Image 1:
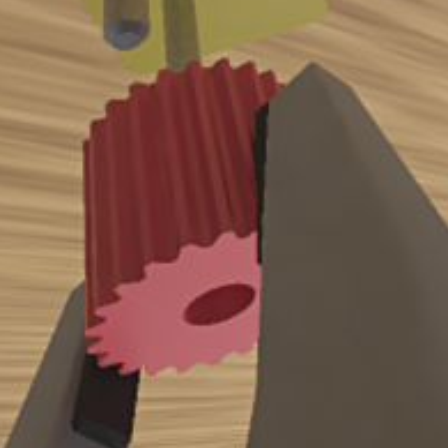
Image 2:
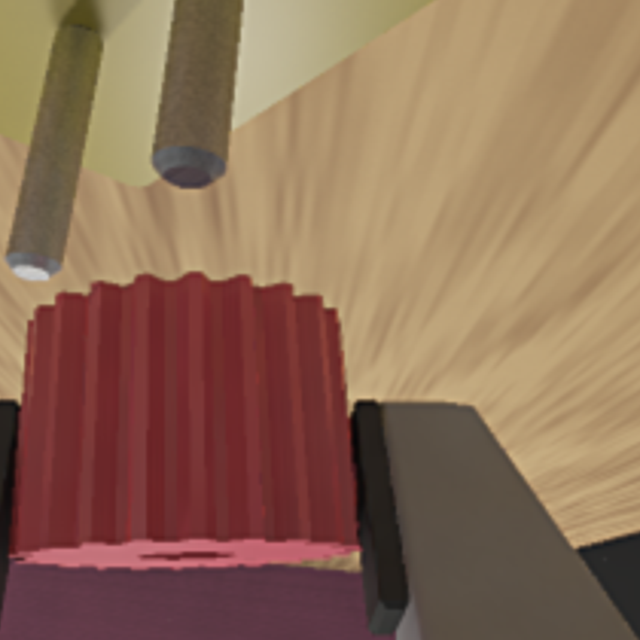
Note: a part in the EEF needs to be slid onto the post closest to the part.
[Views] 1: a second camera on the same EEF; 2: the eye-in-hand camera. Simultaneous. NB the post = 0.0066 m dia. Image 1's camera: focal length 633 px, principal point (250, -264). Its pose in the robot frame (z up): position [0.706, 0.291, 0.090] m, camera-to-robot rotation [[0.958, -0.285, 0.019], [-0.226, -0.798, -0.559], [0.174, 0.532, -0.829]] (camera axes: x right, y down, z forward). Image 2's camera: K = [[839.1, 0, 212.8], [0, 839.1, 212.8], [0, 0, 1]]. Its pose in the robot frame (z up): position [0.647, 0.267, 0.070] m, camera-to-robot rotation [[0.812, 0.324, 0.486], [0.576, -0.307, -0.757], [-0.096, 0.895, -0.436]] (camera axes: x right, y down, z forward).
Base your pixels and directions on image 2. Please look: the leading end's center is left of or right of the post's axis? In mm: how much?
right, 1.4 mm

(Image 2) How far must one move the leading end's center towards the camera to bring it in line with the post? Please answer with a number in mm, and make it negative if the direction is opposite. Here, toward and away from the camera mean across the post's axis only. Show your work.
Image 2: leading end at (185, 330), post at (187, 178)
Image 1: leading end at (190, 130), post at (126, 41)
Let g be the gap along the axis, d the offset away from image 2's camera, and s the offset to the right in image 2
s ≈ 1.4 mm
In image 2 it looks 13.5 mm out along the axis: 0.88 g + 0.47 d - 0.01 s = 13.5
In image 1 it looks 8.1 mm across the axis (right is positive): 0.76 d + 0.65 s = 8.1
Solving: g = 10.3 mm, d = 9.5 mm
Answer: 9.5

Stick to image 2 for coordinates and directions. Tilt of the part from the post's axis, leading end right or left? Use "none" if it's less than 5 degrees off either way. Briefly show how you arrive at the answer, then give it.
Leading end at (185, 330)
10 mm back along its center line: (186, 443)
If it were straight, that would be at (172, 443)
The difference has a component of 13.9 px right
At about 11.82 px/mm, that's 13.9 / 11.82 = 1.2 mm
Its back end leans asin(1.2 / 10) = 7° that way, so its leading end points left
Answer: left

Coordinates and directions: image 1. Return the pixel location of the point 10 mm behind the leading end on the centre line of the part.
(204, 213)

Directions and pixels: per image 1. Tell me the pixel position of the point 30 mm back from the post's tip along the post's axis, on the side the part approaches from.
(130, 323)

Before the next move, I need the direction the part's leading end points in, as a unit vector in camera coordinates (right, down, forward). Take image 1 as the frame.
[-0.25, -0.44, 0.86]

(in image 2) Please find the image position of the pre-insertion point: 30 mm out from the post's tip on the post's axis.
(139, 557)

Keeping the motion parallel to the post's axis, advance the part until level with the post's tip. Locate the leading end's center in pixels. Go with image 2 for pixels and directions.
(197, 226)

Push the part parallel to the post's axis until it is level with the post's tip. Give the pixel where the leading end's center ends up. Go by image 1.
(184, 56)
